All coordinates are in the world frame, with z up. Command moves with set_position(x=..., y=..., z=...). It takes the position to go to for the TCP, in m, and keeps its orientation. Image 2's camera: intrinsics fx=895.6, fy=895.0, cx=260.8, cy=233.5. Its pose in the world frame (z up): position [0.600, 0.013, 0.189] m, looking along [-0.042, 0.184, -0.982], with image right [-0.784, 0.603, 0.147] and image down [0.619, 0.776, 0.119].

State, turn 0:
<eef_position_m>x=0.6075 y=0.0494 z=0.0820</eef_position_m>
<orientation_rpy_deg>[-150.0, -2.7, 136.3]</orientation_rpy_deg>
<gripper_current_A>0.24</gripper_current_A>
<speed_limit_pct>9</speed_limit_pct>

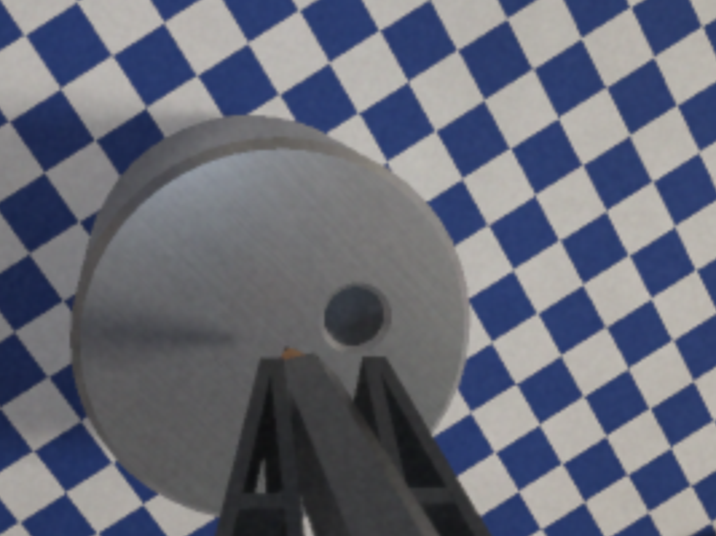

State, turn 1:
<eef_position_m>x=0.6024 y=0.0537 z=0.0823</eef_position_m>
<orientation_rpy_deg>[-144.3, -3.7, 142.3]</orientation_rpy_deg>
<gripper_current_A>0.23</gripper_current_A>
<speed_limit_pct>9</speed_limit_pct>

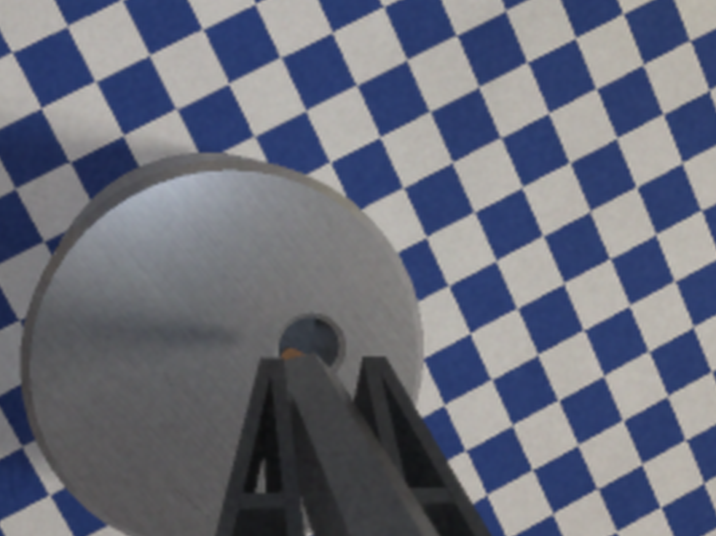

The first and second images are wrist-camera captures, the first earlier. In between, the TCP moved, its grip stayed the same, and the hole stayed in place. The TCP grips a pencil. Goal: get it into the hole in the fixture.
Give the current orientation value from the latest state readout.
[-144.3, -3.7, 142.3]

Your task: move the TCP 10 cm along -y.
set_position(x=0.6024, y=-0.0463, z=0.0823)

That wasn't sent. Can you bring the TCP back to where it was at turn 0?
set_position(x=0.6075, y=0.0494, z=0.0820)
